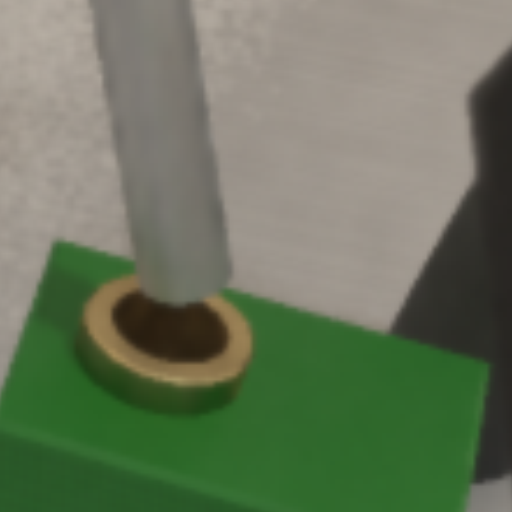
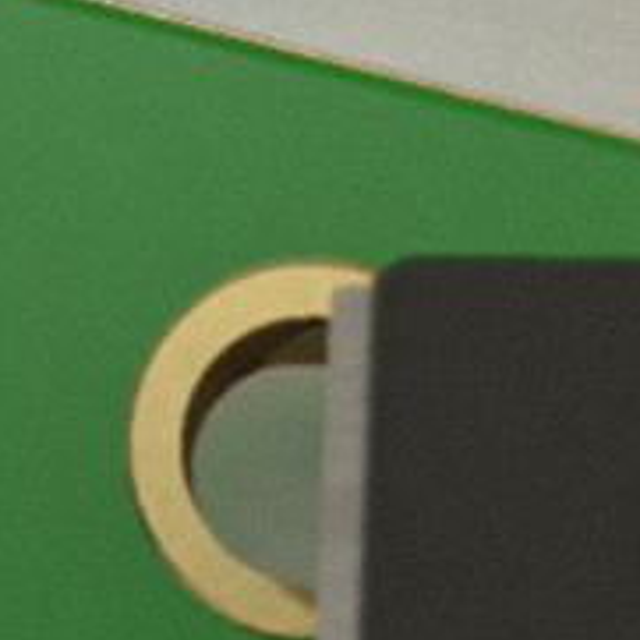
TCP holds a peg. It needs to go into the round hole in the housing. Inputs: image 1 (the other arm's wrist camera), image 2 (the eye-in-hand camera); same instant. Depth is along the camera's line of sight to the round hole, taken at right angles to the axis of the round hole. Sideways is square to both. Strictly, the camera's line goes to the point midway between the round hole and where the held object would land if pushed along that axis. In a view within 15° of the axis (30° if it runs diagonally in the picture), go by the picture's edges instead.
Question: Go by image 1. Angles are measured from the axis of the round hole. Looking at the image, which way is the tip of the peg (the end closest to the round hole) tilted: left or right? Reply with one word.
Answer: right
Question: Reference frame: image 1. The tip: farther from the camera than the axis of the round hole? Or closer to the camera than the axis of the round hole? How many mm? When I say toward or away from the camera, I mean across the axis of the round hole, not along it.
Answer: Farther, 1 mm
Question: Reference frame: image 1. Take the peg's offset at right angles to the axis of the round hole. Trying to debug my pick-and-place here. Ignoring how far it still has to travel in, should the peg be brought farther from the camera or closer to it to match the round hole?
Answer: Closer
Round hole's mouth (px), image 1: (170, 325)
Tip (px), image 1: (185, 274)
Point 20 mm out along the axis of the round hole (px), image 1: (227, 160)
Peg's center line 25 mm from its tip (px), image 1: (150, 61)
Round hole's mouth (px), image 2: (311, 448)
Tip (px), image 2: (296, 473)
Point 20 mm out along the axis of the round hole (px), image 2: (252, 463)
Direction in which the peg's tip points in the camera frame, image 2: [-0.35, -0.13, 0.93]
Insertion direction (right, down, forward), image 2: [0.02, -0.12, 0.99]
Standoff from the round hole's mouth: 6 mm
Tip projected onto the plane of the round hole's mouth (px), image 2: (311, 468)
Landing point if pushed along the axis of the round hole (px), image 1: (169, 320)
